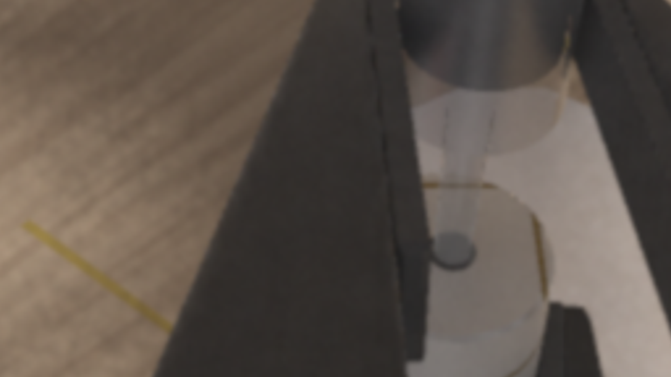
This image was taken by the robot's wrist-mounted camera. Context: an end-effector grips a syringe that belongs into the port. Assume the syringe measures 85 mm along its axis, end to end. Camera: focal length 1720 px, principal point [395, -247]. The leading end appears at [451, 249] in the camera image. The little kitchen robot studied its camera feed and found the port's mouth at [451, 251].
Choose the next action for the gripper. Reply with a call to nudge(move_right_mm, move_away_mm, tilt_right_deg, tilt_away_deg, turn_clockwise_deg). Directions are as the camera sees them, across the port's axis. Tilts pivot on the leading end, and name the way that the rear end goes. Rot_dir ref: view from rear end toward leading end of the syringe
nudge(0.0, 0.0, 0, 0, 0)
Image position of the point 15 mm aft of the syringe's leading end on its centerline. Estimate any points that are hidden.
[468, 125]
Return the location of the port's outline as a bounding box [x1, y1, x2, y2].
[426, 231, 476, 271]
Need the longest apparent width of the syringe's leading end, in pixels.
36
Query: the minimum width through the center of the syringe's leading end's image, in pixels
29
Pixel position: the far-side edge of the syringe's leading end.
[453, 235]
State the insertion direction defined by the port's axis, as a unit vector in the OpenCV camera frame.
[-0.07, 0.82, 0.57]
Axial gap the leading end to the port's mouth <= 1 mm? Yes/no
Yes
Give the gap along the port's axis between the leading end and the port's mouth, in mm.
0.2
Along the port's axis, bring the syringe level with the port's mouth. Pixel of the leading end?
[451, 251]
